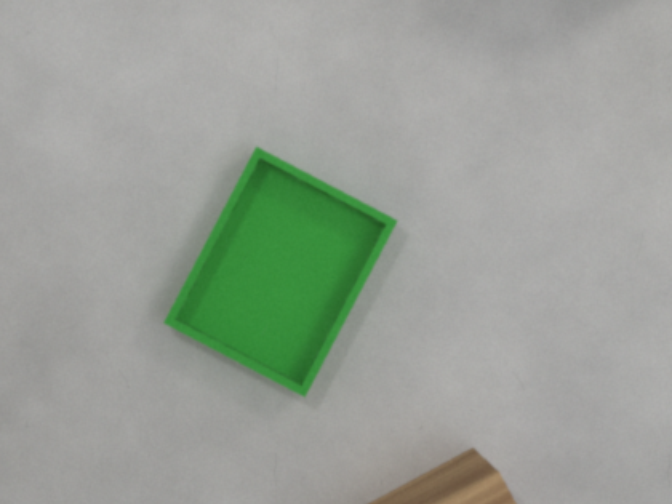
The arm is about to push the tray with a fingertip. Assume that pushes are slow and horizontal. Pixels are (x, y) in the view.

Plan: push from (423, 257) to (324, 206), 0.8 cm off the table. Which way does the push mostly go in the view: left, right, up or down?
left

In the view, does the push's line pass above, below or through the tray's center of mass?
Above it

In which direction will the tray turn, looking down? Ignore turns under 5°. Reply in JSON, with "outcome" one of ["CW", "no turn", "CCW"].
{"outcome": "CCW"}
